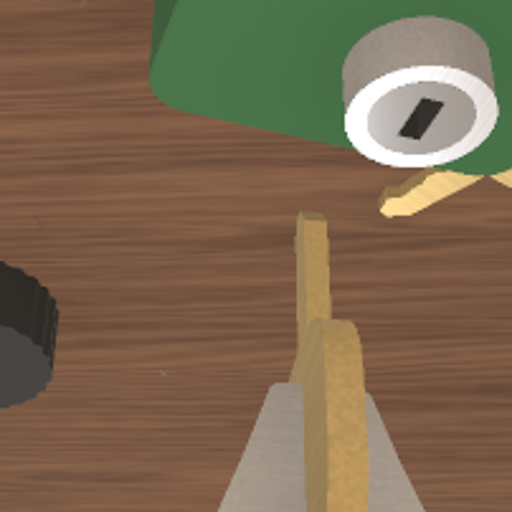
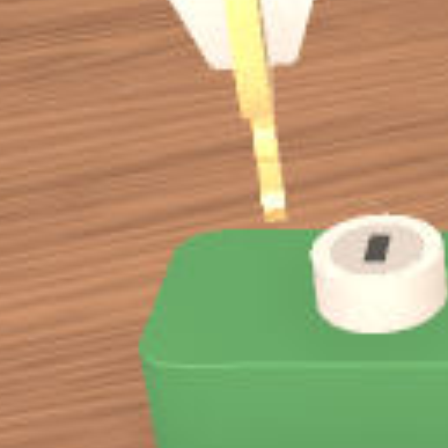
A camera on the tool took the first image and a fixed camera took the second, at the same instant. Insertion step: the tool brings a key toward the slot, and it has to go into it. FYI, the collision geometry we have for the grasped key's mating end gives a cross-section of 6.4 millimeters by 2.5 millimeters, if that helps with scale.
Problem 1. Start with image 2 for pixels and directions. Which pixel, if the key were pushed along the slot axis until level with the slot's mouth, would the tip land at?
(285, 285)

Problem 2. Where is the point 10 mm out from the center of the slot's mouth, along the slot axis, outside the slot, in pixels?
(370, 185)

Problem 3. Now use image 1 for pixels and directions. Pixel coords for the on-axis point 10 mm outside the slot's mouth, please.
(427, 186)

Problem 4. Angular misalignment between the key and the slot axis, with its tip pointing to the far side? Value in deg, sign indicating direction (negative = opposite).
0.0

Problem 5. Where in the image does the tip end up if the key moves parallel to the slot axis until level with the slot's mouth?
(307, 147)

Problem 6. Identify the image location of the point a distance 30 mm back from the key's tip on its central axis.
(317, 453)

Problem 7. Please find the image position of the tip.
(309, 217)

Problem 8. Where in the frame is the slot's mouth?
(420, 119)

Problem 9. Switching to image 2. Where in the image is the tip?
(276, 217)

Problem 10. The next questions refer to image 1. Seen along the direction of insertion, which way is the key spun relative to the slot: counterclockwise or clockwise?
It's spun counterclockwise.

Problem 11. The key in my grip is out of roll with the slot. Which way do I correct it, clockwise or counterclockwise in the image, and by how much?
Clockwise, by 11.1°.

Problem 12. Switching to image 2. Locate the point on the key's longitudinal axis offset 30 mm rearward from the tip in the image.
(247, 9)

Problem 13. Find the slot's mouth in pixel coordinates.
(377, 248)

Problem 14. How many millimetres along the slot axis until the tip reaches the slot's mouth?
10.6 mm

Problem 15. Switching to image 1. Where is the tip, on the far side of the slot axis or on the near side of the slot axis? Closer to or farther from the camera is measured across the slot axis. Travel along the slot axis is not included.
Far side

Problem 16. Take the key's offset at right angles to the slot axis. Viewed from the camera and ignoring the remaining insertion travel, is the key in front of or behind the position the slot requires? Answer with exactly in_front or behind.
behind

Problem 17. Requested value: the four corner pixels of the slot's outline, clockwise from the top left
(422, 97), (445, 102), (419, 140), (396, 135)

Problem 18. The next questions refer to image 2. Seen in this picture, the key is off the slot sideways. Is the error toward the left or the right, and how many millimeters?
Toward the left, 12.2 mm
